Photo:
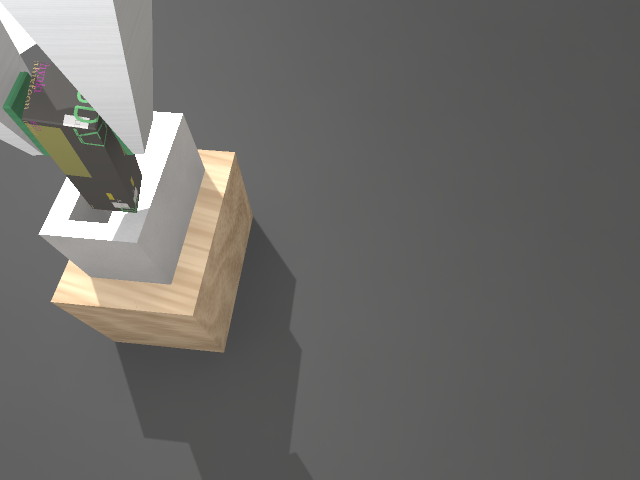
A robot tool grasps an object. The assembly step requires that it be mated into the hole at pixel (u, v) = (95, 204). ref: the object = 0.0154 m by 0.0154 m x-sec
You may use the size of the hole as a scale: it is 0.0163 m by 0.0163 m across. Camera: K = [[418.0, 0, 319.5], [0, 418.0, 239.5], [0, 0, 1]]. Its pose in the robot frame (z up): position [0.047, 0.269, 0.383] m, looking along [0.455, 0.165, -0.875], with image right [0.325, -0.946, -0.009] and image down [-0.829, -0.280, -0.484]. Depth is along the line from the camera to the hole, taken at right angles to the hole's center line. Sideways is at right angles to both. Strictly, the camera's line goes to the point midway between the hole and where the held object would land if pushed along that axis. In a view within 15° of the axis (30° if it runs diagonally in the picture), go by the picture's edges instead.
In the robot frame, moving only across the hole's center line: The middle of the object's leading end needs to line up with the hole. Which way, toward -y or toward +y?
+y

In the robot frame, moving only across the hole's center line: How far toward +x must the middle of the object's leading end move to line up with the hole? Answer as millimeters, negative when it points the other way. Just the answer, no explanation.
-4

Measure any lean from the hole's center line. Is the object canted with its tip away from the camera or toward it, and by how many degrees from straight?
Tip away from the camera, 21°

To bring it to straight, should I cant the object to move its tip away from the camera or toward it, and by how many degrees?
Tip toward the camera, 21°

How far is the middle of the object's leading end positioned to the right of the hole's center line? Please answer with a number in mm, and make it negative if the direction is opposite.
10

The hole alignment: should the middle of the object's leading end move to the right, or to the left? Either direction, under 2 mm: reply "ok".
Left

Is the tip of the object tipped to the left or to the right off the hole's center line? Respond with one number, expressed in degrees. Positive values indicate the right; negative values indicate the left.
-2

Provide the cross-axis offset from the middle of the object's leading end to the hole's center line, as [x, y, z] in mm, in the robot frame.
[-3.8, 13.0, 0.0]

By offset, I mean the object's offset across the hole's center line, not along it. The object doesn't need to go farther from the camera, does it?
Yes, it does.

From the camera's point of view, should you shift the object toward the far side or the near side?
The far side

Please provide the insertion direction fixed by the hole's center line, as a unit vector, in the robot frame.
[0.00, 0.00, -1.00]

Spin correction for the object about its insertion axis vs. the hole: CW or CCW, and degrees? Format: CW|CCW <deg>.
CW 6

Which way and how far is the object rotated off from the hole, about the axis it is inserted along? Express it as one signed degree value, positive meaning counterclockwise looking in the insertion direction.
+6°
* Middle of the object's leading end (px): [118, 192]
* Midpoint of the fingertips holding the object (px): [95, 139]
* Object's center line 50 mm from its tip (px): [83, 128]
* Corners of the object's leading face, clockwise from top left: [99, 170], [142, 176], [137, 213], [92, 209]
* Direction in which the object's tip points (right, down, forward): [-0.26, 0.24, 0.94]
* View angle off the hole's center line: 43°
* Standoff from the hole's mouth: 9 mm
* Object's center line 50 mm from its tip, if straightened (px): [40, 87]
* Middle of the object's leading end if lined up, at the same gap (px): [83, 191]
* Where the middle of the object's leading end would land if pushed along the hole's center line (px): [128, 205]
